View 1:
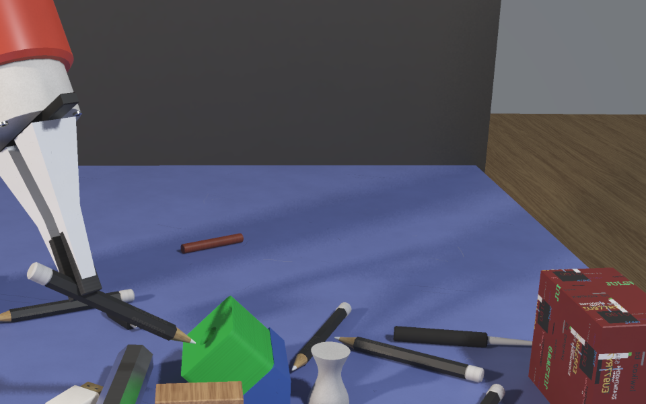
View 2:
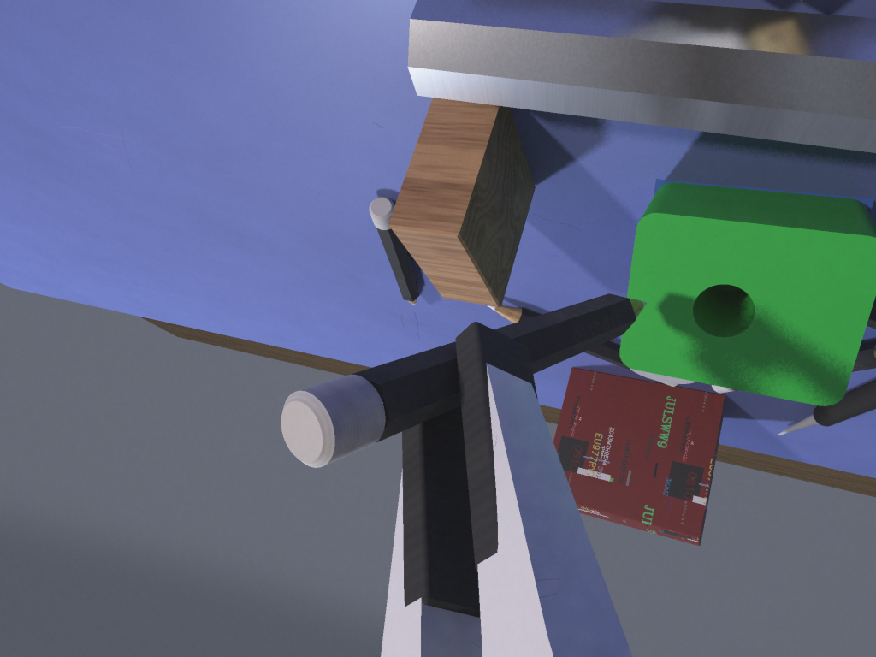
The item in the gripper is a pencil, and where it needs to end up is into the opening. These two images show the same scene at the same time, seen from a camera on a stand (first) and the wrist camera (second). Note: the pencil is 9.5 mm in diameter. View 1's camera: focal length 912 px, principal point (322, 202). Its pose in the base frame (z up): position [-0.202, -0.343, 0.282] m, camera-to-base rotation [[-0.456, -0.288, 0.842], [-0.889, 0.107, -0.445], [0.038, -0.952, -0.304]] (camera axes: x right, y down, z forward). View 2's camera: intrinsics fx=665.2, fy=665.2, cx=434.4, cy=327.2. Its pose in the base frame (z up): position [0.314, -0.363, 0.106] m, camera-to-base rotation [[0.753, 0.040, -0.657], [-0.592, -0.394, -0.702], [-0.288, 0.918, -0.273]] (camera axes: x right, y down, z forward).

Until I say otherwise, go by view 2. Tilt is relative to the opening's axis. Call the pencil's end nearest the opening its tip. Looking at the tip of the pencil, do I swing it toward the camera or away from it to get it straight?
Toward

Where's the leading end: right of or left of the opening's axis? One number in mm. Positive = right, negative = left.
-17.5

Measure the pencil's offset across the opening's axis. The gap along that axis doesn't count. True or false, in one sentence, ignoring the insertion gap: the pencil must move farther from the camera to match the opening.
True, it must move farther from the camera.

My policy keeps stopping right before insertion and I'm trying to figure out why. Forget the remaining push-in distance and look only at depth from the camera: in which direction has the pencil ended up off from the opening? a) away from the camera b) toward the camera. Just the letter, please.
b

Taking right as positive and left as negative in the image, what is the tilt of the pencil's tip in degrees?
16.0°

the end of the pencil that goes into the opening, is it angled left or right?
right
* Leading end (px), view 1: (195, 343)
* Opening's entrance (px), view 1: (208, 335)
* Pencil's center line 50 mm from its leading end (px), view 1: (121, 310)
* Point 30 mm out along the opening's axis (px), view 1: (171, 303)
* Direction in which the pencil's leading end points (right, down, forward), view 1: [0.74, 0.44, 0.51]
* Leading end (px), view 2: (644, 303)
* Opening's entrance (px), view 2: (723, 311)
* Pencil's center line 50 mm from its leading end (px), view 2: (536, 343)
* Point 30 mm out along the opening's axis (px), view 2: (715, 366)
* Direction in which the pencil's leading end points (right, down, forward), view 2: [0.63, -0.17, 0.76]
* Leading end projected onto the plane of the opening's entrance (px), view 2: (649, 291)
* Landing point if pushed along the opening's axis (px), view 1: (205, 351)

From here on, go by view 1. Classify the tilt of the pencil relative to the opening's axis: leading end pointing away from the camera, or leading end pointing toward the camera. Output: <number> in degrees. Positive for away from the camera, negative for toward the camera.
+11.3

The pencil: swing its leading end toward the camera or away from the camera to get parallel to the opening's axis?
Toward
